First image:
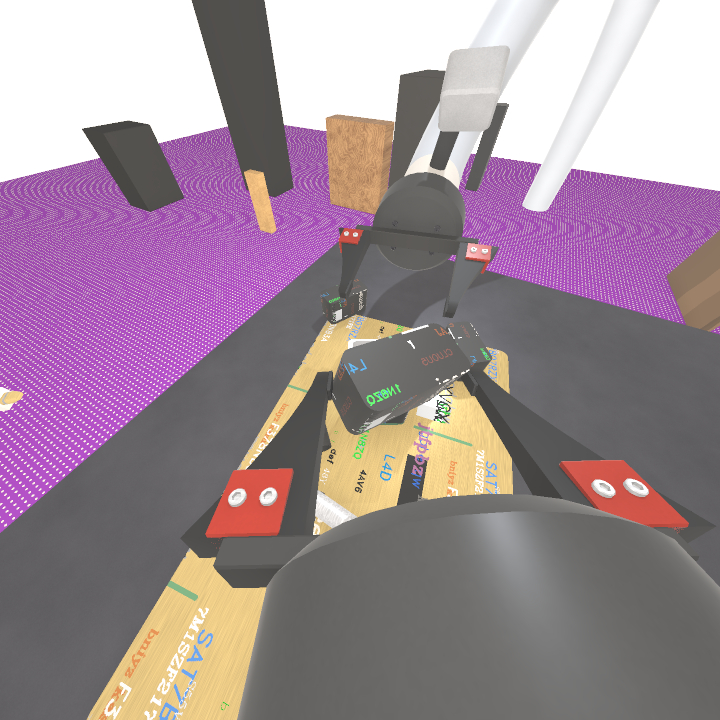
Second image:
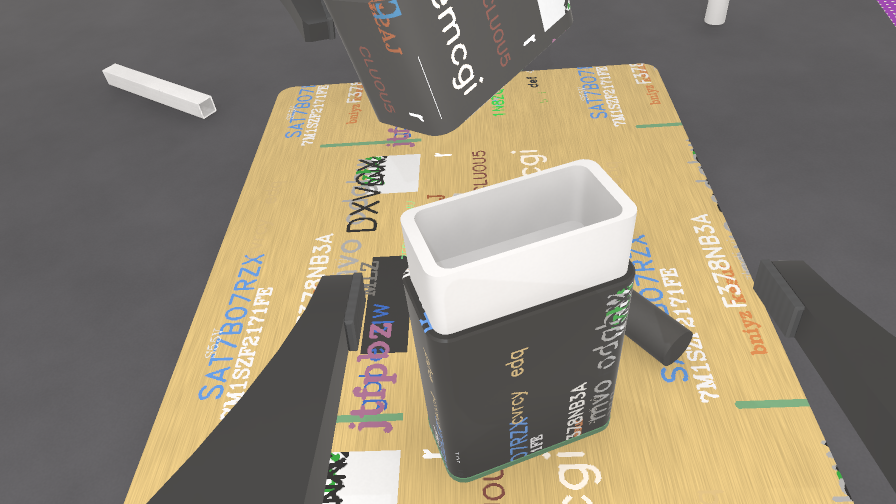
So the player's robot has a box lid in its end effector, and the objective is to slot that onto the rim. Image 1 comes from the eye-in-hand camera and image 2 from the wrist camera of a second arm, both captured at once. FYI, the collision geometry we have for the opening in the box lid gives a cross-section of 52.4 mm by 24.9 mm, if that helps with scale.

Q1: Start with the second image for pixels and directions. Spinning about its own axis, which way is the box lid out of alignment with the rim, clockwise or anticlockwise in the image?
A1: It's out anticlockwise.
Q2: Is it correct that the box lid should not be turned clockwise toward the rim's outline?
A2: No
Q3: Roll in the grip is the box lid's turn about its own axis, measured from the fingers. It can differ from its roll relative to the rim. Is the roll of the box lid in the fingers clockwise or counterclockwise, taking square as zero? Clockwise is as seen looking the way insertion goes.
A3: Counterclockwise
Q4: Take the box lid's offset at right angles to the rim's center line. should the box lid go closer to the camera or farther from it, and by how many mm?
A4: closer to the camera, 39.9 mm
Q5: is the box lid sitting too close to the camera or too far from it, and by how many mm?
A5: too far from the camera, 39.9 mm
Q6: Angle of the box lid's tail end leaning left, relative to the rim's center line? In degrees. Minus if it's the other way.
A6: 14
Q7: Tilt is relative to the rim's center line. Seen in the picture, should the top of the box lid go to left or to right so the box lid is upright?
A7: right
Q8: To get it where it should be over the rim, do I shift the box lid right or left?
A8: right
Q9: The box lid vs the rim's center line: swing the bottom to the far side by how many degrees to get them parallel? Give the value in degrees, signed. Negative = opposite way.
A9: 1
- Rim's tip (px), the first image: [386, 352]
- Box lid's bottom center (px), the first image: [384, 392]
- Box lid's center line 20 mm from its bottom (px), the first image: [398, 375]
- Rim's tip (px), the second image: [517, 213]
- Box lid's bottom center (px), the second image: [476, 68]
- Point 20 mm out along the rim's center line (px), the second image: [516, 141]
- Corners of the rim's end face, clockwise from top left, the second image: [396, 212], [591, 156], [643, 213], [428, 281]
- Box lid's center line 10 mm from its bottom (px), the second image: [465, 33]
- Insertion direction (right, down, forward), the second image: [0.08, 0.71, 0.70]
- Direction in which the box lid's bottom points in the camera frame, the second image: [0.31, 0.70, 0.65]
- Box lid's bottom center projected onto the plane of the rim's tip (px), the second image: [479, 120]
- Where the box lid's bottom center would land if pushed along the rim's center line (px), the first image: [381, 406]
